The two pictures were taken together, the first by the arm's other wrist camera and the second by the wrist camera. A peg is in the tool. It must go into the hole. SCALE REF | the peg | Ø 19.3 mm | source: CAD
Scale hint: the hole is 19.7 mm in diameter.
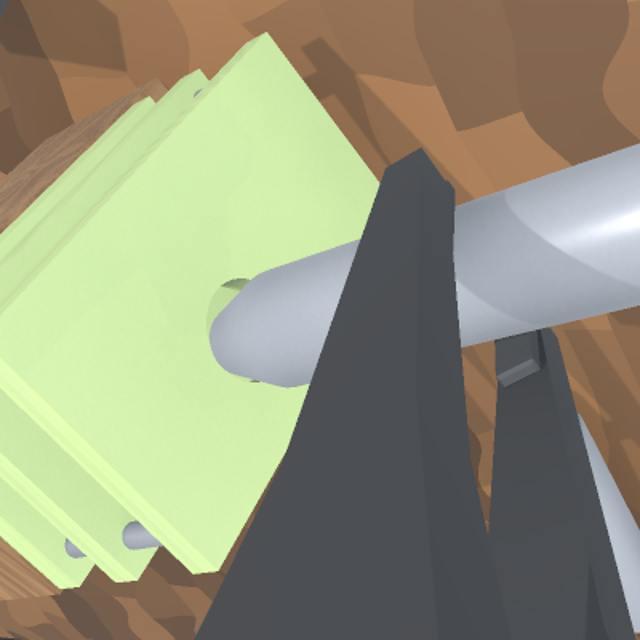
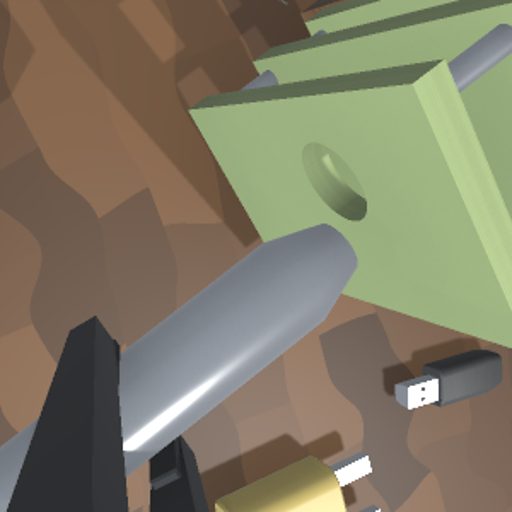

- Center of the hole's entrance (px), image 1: [248, 329]
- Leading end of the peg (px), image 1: [236, 341]
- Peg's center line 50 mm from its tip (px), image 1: [469, 274]
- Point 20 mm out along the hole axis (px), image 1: [325, 306]
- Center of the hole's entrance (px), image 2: [333, 182]
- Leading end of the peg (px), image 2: [337, 247]
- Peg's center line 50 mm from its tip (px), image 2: [138, 403]
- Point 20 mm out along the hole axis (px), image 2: [259, 239]
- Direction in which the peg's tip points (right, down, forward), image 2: [0.79, -0.61, 0.08]
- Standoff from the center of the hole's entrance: 11.6 mm
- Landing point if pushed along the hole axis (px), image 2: [382, 212]
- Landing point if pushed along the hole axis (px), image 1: [192, 354]
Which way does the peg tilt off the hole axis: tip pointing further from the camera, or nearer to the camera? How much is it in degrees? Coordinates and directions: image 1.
Further, 0.8°
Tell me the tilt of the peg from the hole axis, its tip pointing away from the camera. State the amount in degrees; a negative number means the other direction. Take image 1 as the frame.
0.8
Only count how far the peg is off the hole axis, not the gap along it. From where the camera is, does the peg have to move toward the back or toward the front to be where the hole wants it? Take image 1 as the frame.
back
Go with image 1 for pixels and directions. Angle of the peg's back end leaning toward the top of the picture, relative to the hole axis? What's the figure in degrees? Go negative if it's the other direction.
-0.5
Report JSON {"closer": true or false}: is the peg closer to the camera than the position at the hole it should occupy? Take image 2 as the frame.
{"closer": true}
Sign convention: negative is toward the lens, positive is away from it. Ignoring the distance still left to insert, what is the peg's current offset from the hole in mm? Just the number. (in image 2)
-9.2
